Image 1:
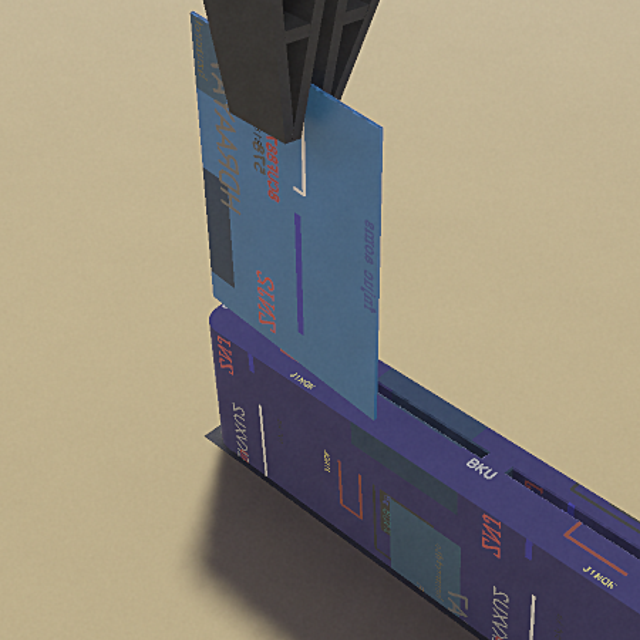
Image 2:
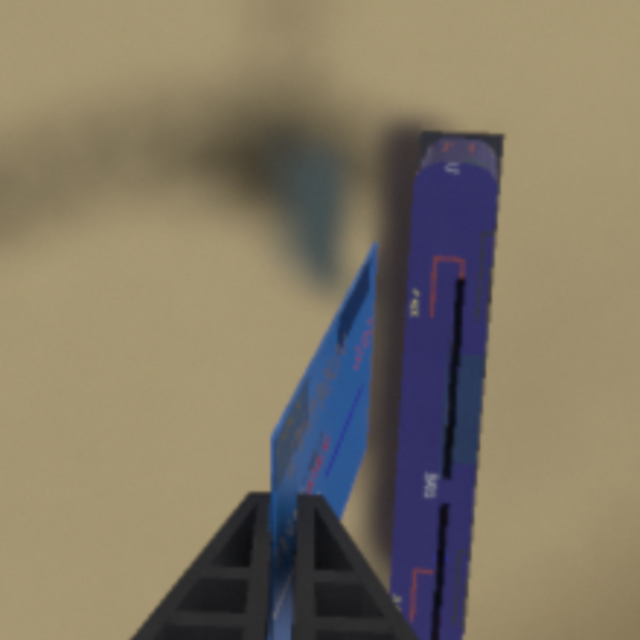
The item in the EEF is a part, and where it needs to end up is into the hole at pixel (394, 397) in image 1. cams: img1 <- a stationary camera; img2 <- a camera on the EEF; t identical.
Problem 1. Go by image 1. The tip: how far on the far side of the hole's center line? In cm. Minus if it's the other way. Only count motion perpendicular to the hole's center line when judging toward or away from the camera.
-0.40

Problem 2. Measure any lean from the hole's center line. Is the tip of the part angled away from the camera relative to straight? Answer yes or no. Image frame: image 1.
yes

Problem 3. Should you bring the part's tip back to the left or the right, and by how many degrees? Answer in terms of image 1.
The right, 2°

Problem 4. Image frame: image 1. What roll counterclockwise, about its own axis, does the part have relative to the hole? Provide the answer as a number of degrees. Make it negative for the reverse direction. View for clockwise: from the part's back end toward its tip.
-1
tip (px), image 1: [291, 355]
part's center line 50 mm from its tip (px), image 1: [286, 199]
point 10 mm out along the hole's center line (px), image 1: [394, 366]
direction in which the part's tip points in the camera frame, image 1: [0.10, 0.72, 0.68]
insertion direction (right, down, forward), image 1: [0.12, 0.79, 0.59]
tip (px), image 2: [370, 348]
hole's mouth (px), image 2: [453, 381]
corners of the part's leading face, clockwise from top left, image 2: [373, 247], [377, 247], [366, 441], [363, 441]
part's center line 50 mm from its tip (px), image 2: [322, 462]
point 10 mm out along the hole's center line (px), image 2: [451, 396]
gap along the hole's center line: 1.84 cm
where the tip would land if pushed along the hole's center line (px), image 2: [378, 323]
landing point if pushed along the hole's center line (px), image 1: [295, 411]

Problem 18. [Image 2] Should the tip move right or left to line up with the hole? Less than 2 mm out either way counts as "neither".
right

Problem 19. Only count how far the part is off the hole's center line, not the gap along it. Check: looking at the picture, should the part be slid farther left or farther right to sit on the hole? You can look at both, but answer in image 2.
Farther right

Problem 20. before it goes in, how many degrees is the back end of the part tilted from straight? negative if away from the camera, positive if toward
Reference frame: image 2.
-6°

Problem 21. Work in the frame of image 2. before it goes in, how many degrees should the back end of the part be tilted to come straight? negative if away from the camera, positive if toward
+6°
